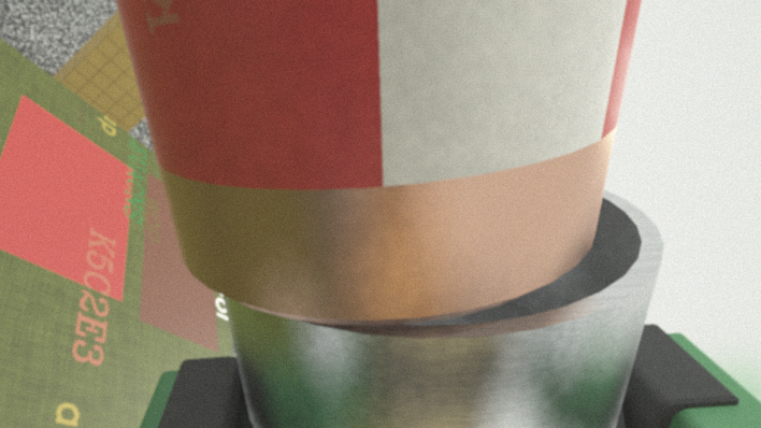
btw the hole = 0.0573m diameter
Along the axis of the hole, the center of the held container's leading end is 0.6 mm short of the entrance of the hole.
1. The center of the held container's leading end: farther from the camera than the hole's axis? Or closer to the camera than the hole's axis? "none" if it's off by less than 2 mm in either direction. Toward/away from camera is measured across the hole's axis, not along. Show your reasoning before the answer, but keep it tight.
Leading end at [373, 225], hole at [414, 218]
Gap along the axis ≈ 0.6 mm
Pushed straight in, it lands at [373, 228]
Its miss has a component of 9.1 px closer to the camera
Scale that way ≈ 2.55 px/mm
Offset = 9.1 / 2.55 = 3.6 mm
Answer: Closer

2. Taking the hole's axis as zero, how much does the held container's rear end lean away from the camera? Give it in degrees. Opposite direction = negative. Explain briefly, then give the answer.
Leading end at [373, 225]
20 mm back along its center line: [367, 81]
If it were straight, that would be at [367, 81]
The difference has a component of 0.0 px farther from the camera
At about 0.99 px/mm, that's 0.0 / 0.99 = 0.0 mm
Its rear end leans asin(0.0 / 20) = 0° that way
Answer: 0

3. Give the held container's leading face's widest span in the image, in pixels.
374

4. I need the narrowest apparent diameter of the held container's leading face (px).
151

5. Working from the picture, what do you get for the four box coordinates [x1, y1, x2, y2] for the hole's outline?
[229, 165, 639, 325]

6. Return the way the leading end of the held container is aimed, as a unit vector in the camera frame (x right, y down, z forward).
[0.11, 0.88, 0.46]

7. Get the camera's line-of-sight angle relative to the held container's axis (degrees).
67

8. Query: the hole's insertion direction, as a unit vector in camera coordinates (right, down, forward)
[0.11, 0.88, 0.46]

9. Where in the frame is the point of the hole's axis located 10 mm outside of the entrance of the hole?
[414, 153]

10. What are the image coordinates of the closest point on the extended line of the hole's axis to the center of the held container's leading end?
[414, 214]
